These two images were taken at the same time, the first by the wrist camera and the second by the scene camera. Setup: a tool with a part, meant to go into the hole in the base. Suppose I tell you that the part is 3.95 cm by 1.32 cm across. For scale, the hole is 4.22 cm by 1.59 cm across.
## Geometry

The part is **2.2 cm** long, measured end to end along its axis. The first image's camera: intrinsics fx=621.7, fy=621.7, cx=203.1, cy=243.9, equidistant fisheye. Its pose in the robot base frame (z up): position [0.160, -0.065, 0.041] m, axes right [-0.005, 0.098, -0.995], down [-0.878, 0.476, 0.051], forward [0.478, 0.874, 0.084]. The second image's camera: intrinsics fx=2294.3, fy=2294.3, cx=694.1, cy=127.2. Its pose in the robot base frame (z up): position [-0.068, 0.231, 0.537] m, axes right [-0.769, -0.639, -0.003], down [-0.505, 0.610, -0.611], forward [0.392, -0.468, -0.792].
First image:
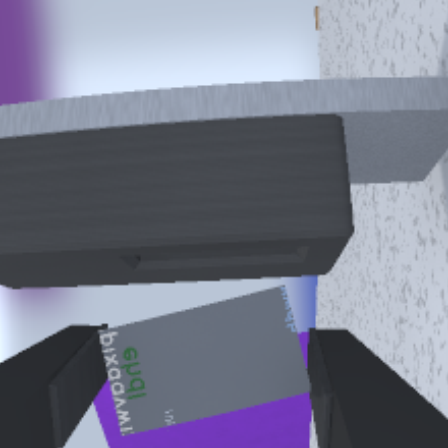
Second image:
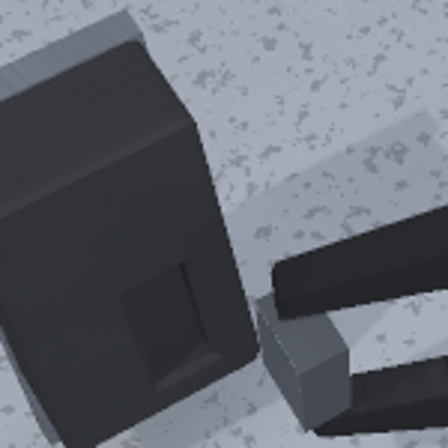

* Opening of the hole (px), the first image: (215, 259)
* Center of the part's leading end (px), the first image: (193, 312)
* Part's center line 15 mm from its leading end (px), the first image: (210, 380)
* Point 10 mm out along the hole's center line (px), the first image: (217, 298)
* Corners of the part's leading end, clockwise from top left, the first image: (98, 330), (284, 284), (282, 293), (113, 335)
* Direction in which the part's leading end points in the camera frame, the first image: [-0.23, -0.94, 0.23]
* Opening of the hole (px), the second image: (172, 327)
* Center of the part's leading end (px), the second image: (282, 320)
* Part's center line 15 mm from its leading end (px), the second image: (312, 368)
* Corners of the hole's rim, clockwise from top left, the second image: (127, 296), (186, 265), (215, 356), (159, 386)
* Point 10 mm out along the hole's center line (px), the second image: (190, 355)
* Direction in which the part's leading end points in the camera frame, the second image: [-0.55, -0.76, 0.34]
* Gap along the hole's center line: 16 mm
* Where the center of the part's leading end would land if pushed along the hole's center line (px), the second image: (252, 276)
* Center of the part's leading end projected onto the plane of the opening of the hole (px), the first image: (191, 240)
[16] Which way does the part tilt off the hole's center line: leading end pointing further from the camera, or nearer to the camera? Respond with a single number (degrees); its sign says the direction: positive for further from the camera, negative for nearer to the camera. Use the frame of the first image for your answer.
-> 1.1
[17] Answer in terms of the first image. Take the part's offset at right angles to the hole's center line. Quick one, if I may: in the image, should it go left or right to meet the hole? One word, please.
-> right
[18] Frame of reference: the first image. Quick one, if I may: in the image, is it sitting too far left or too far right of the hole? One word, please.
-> left
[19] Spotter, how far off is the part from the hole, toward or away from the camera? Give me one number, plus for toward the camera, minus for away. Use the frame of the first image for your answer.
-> +23 mm
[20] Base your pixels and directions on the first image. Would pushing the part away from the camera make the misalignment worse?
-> No
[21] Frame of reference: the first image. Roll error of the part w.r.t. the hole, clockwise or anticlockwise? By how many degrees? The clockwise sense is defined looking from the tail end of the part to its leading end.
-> Clockwise, 0.2 degrees
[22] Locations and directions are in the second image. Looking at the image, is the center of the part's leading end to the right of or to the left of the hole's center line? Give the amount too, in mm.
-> Right, 23 mm
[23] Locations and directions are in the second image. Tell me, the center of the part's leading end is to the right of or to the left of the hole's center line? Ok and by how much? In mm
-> Right, 23 mm
